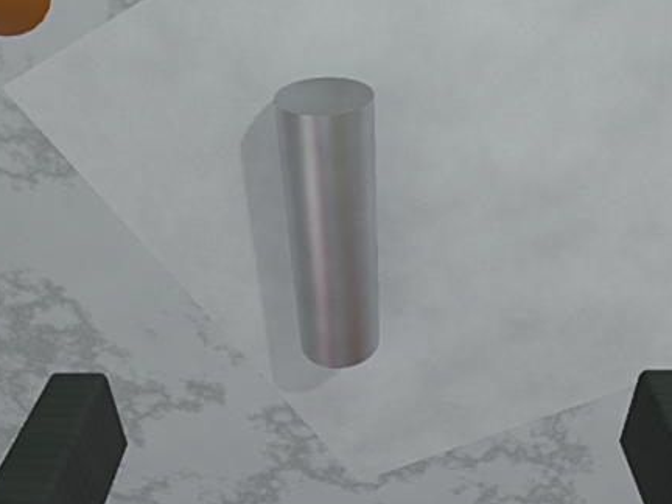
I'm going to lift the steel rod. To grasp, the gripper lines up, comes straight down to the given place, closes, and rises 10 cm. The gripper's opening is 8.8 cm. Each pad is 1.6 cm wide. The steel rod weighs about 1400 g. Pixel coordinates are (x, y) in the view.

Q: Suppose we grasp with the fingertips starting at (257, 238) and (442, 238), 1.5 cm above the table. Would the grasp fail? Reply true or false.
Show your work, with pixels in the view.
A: Way in: clear.
The fingers overlap it by 2.6 cm from their tips.
Width at the pads: 4.0 cm
Once gripped, the pads press on it head-on.
Weight: about 1400 g
Center of mass: (333, 231), 0.8 cm horizontally from the middle of where it's gripped
The pads can hold that.
Answer: false
